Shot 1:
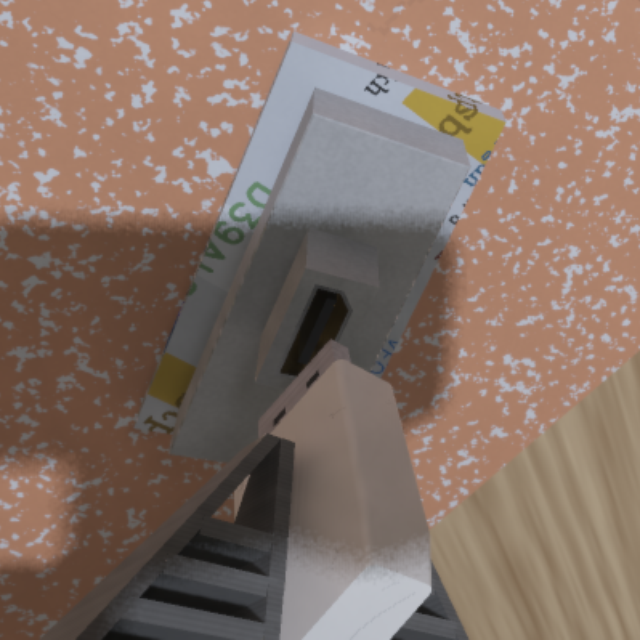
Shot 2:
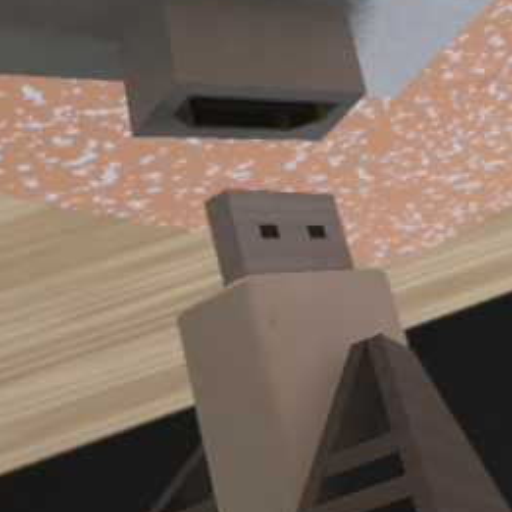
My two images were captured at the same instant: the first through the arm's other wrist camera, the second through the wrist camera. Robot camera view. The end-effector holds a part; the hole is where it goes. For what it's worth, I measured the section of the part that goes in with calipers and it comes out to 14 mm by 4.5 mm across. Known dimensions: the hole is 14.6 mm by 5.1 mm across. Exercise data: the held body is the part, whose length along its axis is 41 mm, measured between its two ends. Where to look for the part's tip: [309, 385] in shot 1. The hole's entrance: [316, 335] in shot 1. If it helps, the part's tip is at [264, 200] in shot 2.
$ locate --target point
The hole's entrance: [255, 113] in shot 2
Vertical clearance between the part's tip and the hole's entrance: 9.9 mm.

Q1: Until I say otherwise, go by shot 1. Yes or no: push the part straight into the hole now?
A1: No. Tilt the part's back end 5° left and 4° away from the camera, pivoting on its tip. Roll it 18° counterclockwise, as seen from its back end. Move the part 0.7 mm right and 0.8 mm toward the camera. Then slide it straight in.

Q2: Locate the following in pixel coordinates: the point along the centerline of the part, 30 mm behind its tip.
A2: [329, 556]

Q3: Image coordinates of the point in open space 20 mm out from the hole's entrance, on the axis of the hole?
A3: [312, 433]

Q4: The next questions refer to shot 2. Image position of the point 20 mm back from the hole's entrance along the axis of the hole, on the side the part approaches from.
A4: [292, 298]

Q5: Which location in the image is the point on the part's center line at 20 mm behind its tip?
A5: [317, 404]

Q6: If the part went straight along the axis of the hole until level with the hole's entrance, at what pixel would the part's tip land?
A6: [247, 111]

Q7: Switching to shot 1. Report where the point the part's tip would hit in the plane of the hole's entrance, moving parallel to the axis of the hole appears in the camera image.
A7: [311, 340]
